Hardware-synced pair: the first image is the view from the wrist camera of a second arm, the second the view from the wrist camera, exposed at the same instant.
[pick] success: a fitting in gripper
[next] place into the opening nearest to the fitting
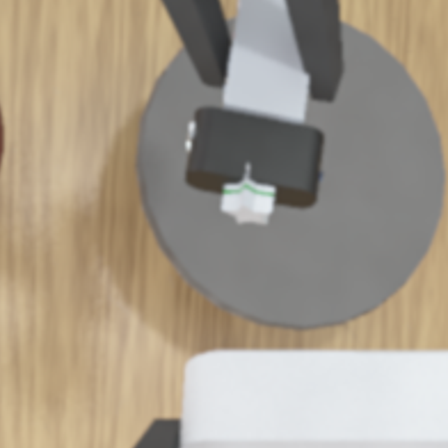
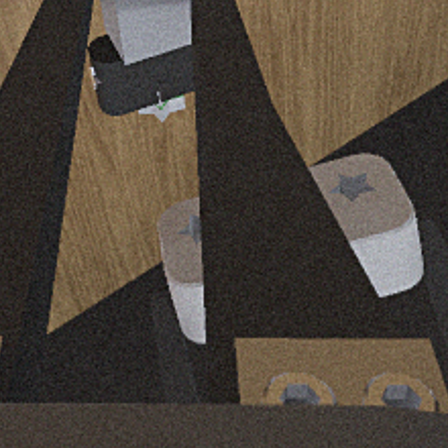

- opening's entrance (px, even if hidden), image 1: [248, 392]
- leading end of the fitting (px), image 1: [247, 215]
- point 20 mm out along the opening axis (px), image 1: [252, 295]
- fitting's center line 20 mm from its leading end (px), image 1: [261, 119]
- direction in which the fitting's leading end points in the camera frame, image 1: [-0.10, 0.97, -0.24]
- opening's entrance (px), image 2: [200, 227]
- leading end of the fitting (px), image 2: [161, 106]
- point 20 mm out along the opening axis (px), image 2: [180, 153]
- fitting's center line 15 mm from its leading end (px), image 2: [153, 48]
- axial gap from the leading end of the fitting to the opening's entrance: 35.0 mm
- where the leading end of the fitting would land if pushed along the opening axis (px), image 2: [198, 240]
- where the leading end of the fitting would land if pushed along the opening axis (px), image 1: [239, 383]
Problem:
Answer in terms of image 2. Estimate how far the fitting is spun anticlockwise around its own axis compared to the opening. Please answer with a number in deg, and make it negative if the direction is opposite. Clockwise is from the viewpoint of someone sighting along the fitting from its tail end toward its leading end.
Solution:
12.7
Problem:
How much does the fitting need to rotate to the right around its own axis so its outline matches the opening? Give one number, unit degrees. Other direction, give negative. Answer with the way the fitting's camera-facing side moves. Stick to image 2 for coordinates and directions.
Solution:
-12.7
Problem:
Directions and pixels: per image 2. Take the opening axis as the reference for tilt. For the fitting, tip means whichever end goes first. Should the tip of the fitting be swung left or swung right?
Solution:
It should be swung right.
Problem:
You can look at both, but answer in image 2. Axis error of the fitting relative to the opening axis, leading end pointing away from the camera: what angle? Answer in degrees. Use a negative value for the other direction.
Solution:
9.9
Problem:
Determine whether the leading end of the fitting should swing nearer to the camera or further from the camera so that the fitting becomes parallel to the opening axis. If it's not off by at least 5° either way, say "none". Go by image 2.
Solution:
nearer
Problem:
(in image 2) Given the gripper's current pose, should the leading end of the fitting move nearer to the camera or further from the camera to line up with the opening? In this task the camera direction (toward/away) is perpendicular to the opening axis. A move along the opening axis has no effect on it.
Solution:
further
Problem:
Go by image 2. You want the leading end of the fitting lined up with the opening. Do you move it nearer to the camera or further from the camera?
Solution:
further
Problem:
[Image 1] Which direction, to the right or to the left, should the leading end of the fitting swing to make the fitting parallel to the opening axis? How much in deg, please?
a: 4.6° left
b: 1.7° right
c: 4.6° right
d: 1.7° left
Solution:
c
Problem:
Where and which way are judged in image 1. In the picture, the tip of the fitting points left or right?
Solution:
left
